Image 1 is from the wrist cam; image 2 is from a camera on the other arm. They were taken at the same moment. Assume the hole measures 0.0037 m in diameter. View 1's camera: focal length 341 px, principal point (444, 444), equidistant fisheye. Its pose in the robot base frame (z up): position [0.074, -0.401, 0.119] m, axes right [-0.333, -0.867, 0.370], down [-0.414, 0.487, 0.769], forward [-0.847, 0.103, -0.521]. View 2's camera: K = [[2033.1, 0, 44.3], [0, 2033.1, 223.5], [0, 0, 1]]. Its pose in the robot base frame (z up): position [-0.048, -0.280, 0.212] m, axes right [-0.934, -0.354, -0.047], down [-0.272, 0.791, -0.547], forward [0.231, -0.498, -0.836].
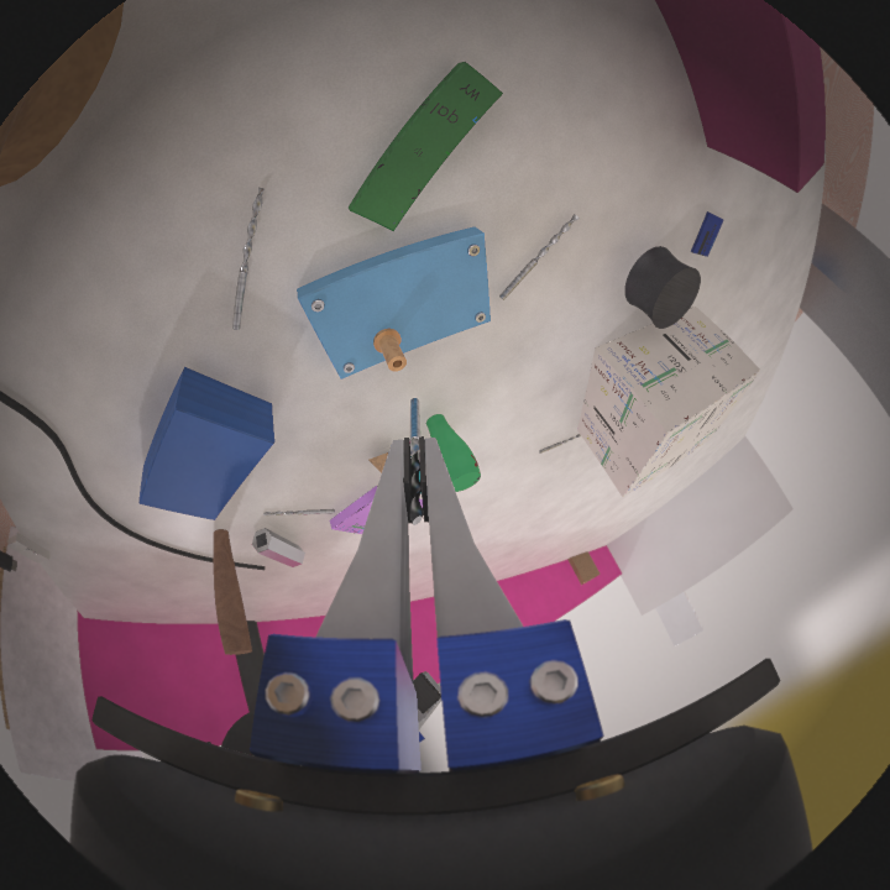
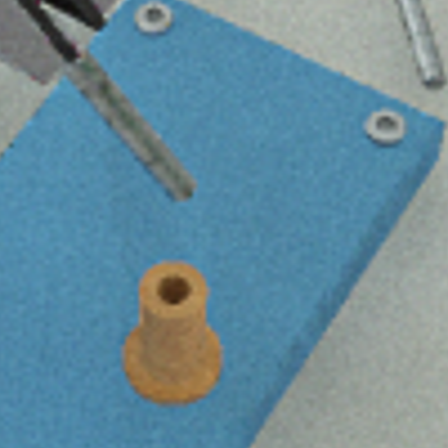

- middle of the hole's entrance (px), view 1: (397, 363)
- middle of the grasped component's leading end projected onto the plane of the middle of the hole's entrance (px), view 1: (398, 365)
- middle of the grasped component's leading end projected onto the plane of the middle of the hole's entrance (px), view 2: (181, 293)
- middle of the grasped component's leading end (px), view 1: (414, 401)

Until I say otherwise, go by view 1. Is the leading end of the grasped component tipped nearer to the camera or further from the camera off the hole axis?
further
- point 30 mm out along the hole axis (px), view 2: (175, 125)
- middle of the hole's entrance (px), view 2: (173, 289)
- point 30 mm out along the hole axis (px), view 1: (424, 422)
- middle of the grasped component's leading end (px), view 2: (183, 190)
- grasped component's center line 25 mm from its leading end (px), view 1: (415, 444)
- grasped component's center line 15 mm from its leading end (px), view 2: (114, 107)

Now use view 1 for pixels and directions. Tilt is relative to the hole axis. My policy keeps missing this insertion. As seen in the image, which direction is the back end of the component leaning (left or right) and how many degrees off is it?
Left, 11 degrees

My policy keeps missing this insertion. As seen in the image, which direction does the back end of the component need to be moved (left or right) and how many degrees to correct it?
Right, 11 degrees
